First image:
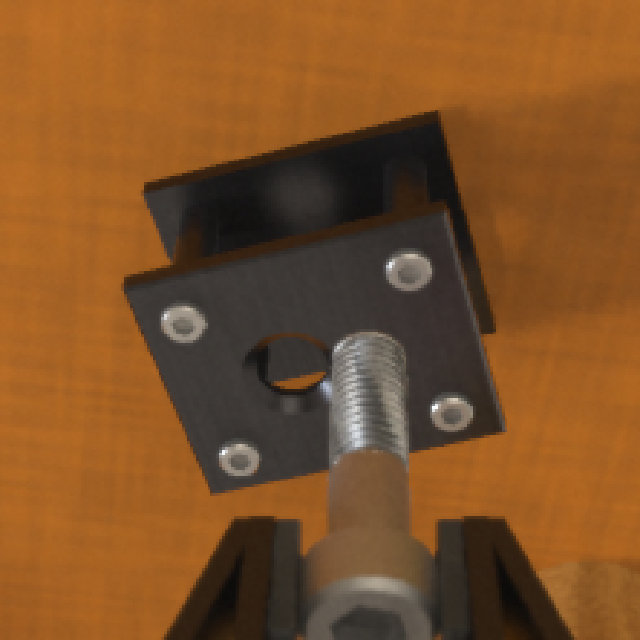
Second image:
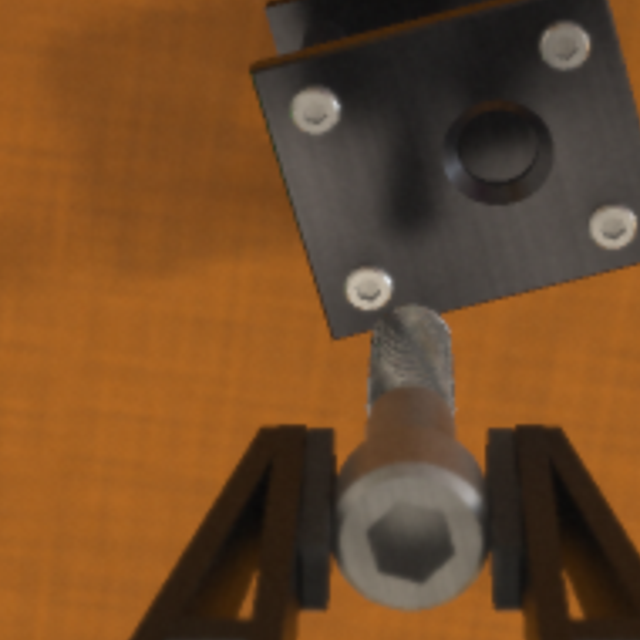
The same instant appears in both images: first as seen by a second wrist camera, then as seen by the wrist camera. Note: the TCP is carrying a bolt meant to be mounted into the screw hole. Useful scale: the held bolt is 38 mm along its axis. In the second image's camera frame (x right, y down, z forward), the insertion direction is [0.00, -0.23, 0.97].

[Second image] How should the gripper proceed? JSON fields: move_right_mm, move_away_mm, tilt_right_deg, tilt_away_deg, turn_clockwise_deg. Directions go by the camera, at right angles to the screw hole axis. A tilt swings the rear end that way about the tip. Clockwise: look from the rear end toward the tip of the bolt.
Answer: {"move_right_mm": 9.7, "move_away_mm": -12.5, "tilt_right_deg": 0, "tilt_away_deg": 4, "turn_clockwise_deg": 0}
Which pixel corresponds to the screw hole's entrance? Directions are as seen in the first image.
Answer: (291, 374)
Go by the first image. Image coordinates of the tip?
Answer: (368, 359)
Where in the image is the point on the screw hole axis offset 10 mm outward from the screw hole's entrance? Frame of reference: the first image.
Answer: (288, 426)
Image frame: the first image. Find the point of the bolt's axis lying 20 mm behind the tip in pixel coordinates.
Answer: (368, 492)
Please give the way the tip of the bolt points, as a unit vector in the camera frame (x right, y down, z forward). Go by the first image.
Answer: [0.00, -0.68, 0.74]
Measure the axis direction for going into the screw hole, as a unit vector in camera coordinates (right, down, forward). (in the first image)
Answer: [0.00, -0.63, 0.78]
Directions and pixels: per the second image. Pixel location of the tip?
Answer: (410, 341)
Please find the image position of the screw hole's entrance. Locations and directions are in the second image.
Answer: (498, 153)
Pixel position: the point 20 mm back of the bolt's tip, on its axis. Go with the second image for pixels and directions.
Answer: (410, 436)
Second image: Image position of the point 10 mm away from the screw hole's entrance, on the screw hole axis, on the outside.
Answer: (502, 191)
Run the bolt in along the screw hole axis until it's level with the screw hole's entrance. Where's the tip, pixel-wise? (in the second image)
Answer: (410, 271)
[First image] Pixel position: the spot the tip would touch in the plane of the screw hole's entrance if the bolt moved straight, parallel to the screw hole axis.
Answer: (368, 278)
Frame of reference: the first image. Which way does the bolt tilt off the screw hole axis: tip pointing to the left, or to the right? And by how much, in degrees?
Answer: Left, 0.2°
